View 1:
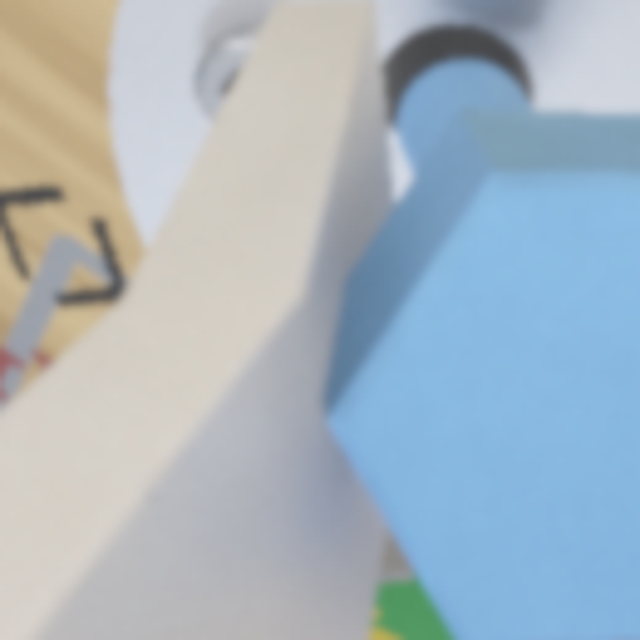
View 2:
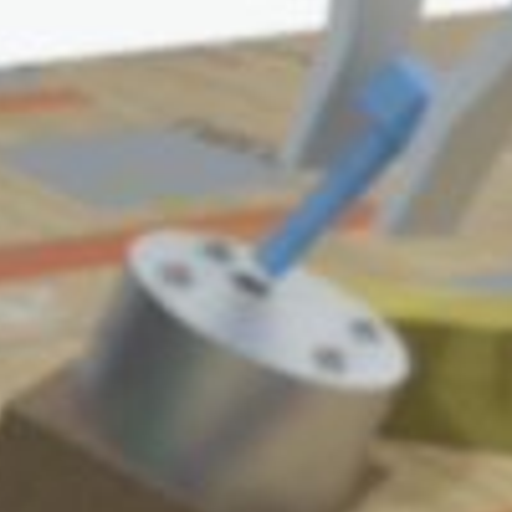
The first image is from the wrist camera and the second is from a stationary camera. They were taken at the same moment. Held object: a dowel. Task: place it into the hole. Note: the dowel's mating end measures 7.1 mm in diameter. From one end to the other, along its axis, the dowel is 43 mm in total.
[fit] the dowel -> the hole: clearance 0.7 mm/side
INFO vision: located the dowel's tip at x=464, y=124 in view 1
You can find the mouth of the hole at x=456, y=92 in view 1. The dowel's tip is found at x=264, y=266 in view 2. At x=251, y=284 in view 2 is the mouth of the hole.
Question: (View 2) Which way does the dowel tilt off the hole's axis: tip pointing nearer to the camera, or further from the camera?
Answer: Nearer
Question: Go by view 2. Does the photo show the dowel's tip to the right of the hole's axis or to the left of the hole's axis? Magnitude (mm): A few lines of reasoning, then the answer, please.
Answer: Tip at x=264, y=266, hole at x=251, y=284
Gap along the axis ≈ 4.0 mm
Pushed straight in, it lands at x=254, y=286
Its miss has a component of 4.1 px to the right
Scale that way ≈ 5.68 px/mm
Offset = 4.1 / 5.68 = 0.7 mm
Answer: Right, 0.7 mm
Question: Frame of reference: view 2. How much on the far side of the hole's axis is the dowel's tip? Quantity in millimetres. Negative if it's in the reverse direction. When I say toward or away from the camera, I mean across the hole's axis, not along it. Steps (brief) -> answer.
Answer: View 2: tip at x=264, y=266, hole at x=251, y=284
View 1: tip at x=464, y=124, hole at x=456, y=92
Let g be the gap along the axis, d the offset away from view 2's camera, and s the offset to the right in view 2
s ≈ 0.7 mm
In view 2 it looks 3.7 mm out along the axis: 0.94 g + 0.33 d = 3.7
In view 1 it looks 1.6 mm out along the axis: 0.49 g - 0.61 d - 0.63 s = 1.6
Solving: g = 4.0 mm, d = -0.1 mm
Answer: -0.1
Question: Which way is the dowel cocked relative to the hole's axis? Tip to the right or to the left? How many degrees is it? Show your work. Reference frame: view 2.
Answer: Tip at x=264, y=266
30 mm back along its center line: x=381, y=144
If it were straight, that would be at x=334, y=116
The difference has a component of 54.7 px to the right
At about 5.72 px/mm, that's 54.7 / 5.72 = 9.6 mm
Its tail end leans asin(9.6 / 30) = 19° that way, so its tip points to the left
Answer: Left, 19°
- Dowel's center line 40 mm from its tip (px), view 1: x=608, y=387
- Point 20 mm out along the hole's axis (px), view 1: x=422, y=294
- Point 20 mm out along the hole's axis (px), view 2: x=298, y=184
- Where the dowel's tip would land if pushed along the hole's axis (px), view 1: x=469, y=88
